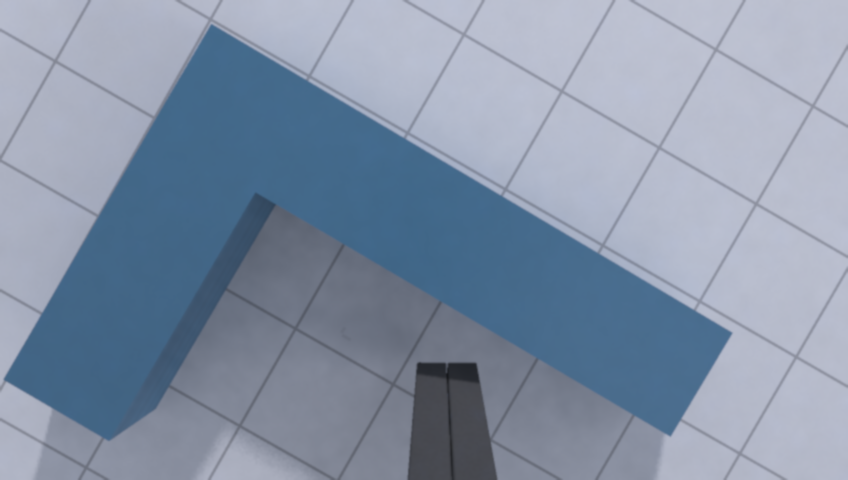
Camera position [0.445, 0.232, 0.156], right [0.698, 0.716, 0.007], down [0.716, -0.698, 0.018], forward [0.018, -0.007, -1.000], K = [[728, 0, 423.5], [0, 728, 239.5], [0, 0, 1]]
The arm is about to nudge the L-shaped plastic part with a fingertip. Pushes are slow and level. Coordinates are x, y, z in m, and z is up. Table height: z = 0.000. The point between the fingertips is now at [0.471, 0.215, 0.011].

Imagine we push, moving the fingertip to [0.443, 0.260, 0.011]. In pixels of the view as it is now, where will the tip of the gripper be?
[512, 122]

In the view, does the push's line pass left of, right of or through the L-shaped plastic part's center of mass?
Right of it

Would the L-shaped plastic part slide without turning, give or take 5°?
No
